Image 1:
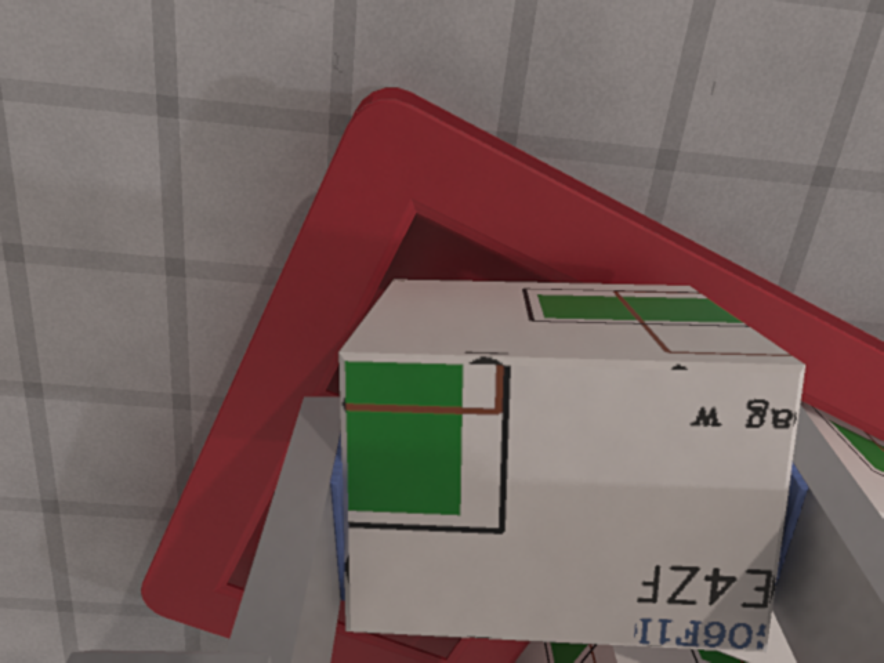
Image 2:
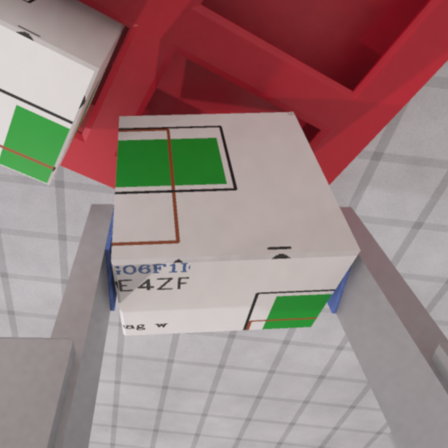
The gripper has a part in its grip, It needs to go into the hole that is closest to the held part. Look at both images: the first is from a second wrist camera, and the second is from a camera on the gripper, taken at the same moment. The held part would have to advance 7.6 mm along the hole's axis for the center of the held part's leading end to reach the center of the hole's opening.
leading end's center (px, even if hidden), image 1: [535, 380]
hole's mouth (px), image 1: [498, 367]
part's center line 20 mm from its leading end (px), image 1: [543, 421]
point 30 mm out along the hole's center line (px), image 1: [518, 461]
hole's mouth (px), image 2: [218, 142]
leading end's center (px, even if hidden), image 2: [202, 157]
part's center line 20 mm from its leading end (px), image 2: [210, 206]
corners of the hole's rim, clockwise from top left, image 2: [175, 53], [322, 131], [252, 212], [121, 153]
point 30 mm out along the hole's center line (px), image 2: [226, 198]
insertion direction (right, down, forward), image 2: [0.05, -0.55, 0.83]
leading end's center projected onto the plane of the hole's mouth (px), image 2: [201, 145]
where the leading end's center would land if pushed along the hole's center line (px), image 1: [529, 360]

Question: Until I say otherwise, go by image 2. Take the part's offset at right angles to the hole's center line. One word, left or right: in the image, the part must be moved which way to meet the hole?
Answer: right

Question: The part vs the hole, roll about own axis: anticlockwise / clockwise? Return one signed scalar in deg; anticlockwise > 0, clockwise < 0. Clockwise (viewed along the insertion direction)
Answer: 27

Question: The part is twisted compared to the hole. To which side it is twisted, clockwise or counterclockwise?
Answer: Counterclockwise

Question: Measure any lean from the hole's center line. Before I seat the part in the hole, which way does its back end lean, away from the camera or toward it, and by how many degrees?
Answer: Away from the camera, by 12 degrees.

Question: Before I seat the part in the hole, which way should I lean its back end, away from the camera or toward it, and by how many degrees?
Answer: Toward the camera, by 12 degrees.

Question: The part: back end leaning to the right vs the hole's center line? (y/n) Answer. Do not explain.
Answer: yes

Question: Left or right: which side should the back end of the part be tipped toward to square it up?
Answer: Left

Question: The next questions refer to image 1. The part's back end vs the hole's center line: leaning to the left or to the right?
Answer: left
